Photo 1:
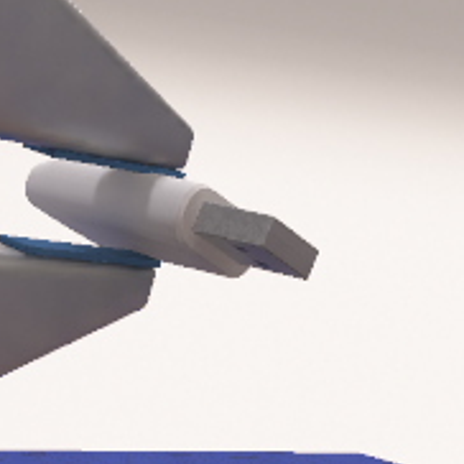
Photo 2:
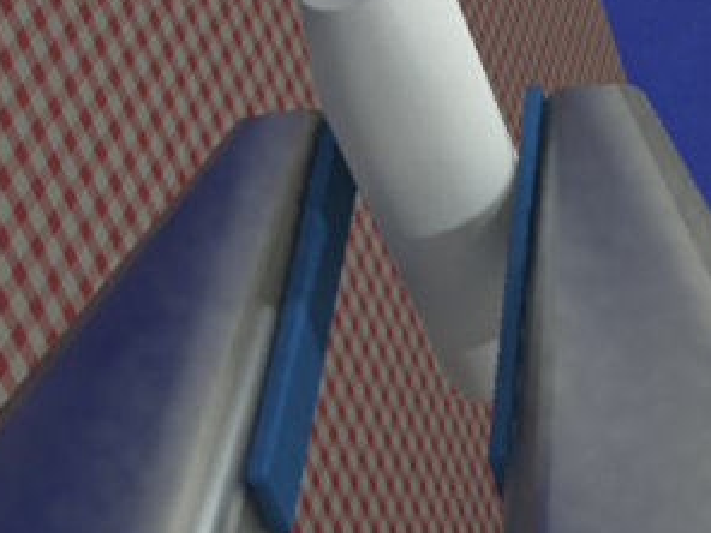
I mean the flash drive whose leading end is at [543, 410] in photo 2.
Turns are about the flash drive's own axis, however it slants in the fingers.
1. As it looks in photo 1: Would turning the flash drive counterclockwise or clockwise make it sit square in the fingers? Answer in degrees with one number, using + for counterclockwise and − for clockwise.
17.6

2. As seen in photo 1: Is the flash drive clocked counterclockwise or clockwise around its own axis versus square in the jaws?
Clockwise

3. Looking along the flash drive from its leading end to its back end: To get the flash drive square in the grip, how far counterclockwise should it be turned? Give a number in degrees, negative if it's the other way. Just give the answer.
17.6

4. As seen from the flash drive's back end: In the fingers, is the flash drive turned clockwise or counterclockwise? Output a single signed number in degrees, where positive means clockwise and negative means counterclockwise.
-17.6
